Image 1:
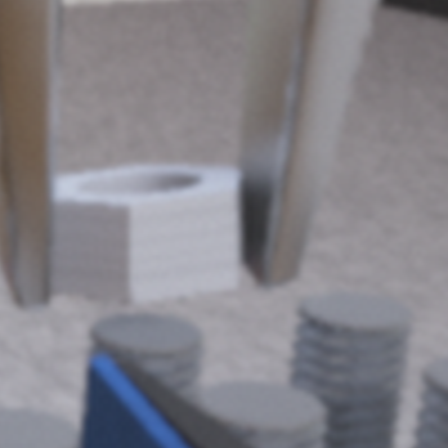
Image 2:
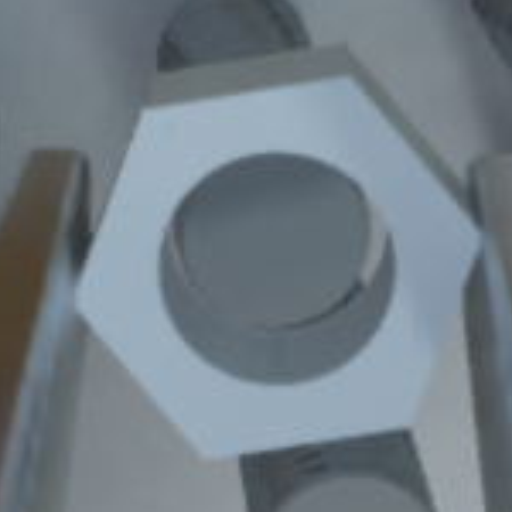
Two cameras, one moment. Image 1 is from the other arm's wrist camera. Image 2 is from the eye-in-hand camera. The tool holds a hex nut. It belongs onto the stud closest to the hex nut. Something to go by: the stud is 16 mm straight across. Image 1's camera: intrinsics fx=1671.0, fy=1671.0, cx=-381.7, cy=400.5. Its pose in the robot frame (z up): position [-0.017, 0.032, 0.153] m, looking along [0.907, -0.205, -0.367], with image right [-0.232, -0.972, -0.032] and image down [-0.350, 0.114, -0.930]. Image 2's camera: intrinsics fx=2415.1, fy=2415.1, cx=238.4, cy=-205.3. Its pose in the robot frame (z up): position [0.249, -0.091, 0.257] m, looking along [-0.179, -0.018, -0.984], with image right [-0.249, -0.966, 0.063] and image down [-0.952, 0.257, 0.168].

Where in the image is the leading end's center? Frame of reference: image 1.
[141, 279]
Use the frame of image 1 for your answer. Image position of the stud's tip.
[147, 329]
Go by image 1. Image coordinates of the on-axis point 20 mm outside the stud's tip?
[159, 189]
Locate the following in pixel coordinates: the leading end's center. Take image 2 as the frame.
[277, 220]
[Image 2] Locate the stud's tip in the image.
[274, 237]
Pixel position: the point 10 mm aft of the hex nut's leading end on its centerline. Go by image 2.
[276, 255]
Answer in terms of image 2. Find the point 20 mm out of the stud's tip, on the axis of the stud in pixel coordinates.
[296, 335]
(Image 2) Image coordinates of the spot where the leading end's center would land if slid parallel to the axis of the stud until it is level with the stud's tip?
[271, 194]
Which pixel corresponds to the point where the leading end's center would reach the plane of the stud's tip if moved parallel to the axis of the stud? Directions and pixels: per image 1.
[138, 321]
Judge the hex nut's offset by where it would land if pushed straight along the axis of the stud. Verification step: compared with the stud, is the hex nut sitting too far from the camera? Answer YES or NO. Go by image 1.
YES
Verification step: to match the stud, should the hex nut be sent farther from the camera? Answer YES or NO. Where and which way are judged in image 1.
NO
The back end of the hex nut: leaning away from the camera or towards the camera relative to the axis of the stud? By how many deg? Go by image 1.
away, 4°
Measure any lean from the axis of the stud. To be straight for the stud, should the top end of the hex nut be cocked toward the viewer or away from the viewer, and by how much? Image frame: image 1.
Toward the viewer, 4°
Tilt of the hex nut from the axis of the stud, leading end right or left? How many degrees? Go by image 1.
right, 6°
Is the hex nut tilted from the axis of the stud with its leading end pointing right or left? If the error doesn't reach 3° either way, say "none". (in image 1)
right
